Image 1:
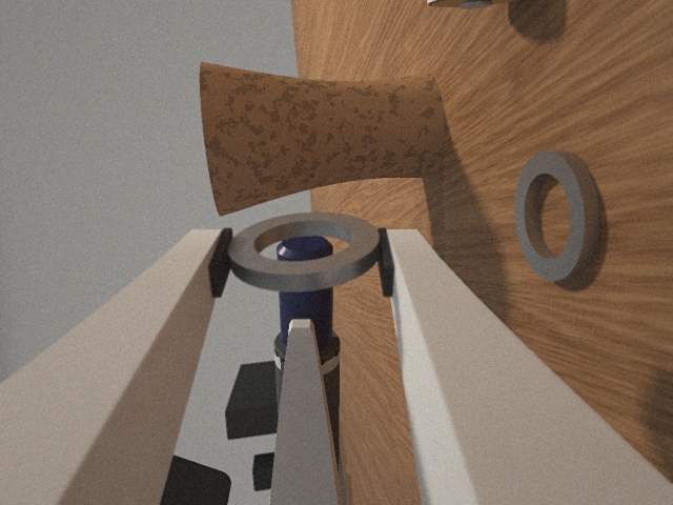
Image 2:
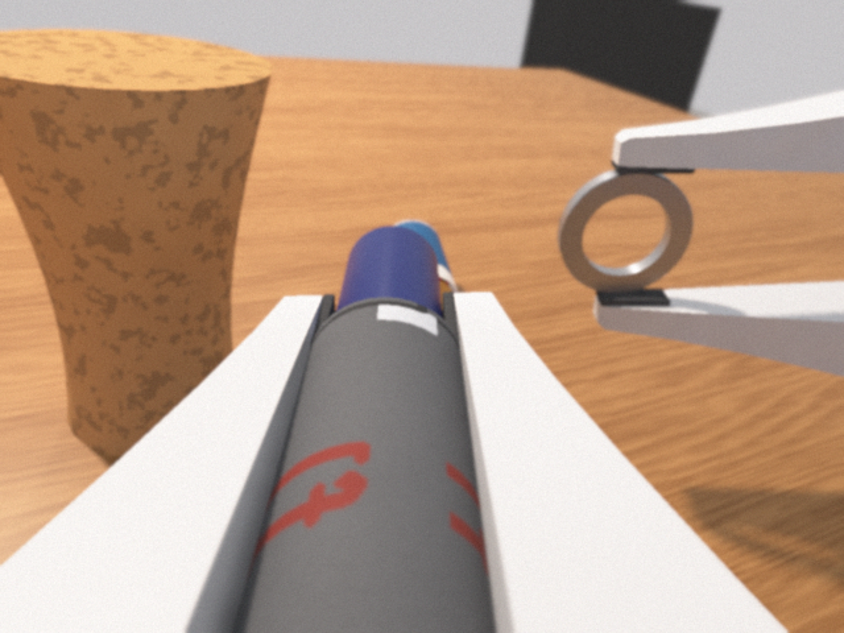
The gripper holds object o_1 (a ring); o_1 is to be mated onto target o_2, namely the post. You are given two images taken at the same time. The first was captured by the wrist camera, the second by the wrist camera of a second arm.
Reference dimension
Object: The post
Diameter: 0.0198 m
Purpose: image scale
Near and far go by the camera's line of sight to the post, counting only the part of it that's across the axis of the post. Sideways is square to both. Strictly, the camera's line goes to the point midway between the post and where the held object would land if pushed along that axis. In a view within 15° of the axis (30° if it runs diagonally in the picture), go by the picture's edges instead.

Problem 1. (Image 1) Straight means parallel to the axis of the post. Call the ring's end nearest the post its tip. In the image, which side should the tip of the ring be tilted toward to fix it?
Left

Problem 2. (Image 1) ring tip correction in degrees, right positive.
-4

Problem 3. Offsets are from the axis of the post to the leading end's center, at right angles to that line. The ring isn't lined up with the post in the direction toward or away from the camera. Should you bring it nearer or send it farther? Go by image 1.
Farther

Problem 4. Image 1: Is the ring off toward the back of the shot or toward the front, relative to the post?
Toward the front

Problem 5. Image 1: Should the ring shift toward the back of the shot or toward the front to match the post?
Toward the back
